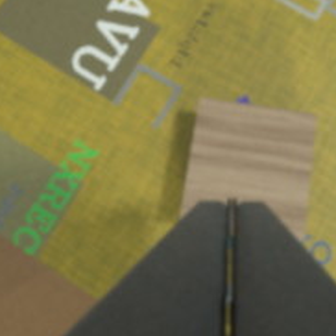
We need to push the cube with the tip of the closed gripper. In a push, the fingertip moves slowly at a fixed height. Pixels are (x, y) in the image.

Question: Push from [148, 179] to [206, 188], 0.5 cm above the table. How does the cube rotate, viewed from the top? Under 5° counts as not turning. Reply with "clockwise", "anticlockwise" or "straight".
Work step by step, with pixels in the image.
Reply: In the image, it goes mostly right.
The center of mass is at [248, 169].
The push's line passes below the center of mass.
Pushing right, below the center of mass, turns it counterclockwise.
Answer: anticlockwise
